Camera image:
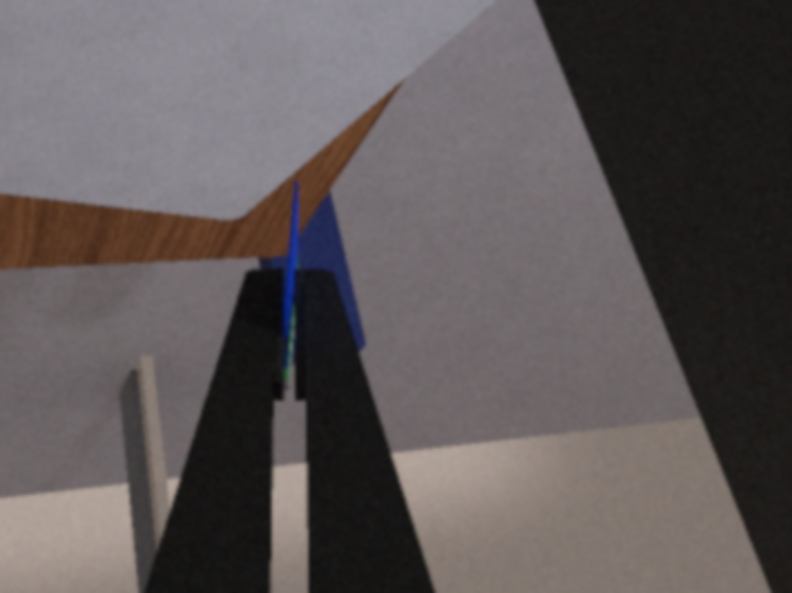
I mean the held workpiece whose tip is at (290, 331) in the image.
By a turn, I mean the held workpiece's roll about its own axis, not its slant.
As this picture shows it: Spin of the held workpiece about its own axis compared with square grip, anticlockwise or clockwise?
Clockwise
